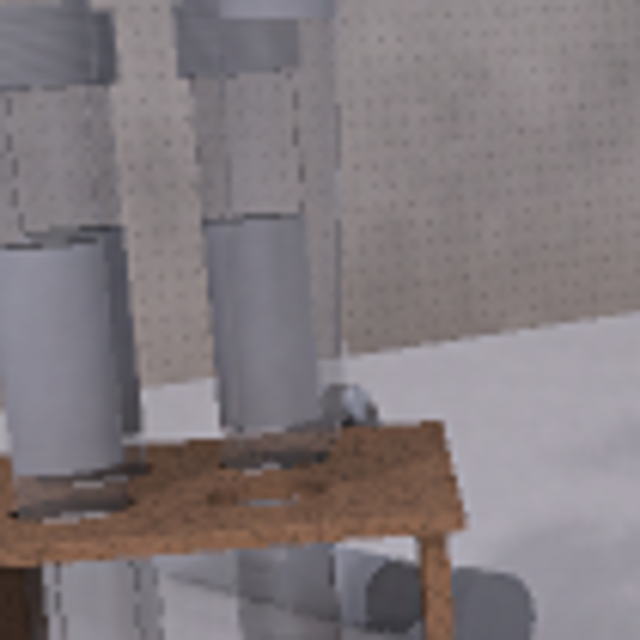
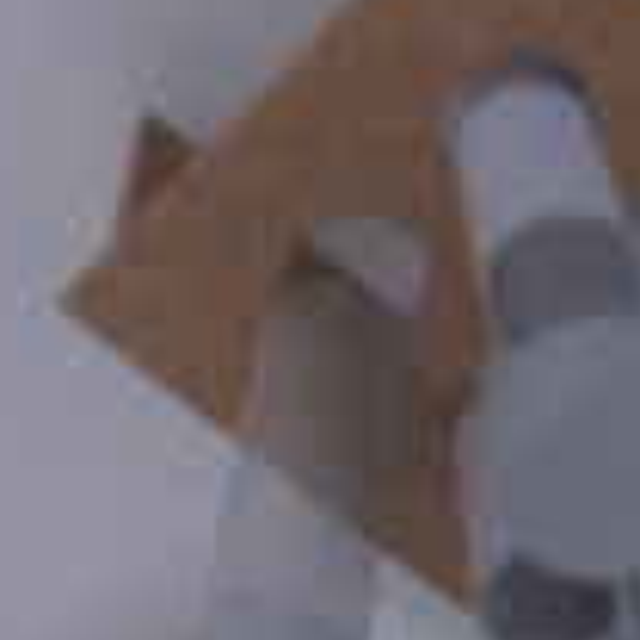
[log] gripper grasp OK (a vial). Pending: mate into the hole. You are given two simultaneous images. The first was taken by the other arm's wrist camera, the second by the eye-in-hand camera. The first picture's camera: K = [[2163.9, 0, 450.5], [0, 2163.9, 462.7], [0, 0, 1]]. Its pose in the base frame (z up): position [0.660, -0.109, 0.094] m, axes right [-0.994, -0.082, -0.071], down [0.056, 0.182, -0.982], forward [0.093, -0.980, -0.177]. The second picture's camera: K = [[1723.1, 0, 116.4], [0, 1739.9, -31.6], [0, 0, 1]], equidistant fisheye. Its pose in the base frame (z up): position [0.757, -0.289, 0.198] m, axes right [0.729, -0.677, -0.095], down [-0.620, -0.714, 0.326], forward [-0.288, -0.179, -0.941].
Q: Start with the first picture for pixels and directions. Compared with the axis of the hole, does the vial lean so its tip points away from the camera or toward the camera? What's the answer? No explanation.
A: away
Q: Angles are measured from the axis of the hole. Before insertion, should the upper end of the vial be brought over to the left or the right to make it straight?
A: left
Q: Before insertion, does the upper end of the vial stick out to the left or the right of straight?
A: right
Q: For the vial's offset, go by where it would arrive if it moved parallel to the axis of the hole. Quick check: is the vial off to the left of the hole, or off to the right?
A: It's off to the right.
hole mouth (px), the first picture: (267, 493)
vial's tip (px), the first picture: (289, 464)
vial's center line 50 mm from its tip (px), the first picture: (279, 33)
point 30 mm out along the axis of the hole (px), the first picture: (244, 240)
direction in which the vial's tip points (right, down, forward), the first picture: [0.00, 0.97, 0.25]
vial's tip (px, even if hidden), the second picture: (335, 318)
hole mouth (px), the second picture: (355, 283)
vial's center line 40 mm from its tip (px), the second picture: (292, 572)
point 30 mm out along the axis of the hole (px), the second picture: (364, 457)
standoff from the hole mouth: 3.3 mm
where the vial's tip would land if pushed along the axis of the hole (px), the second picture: (334, 301)
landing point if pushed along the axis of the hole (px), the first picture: (291, 491)
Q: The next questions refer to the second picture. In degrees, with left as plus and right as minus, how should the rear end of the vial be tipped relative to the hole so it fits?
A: -6°
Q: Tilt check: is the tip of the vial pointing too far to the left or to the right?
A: right
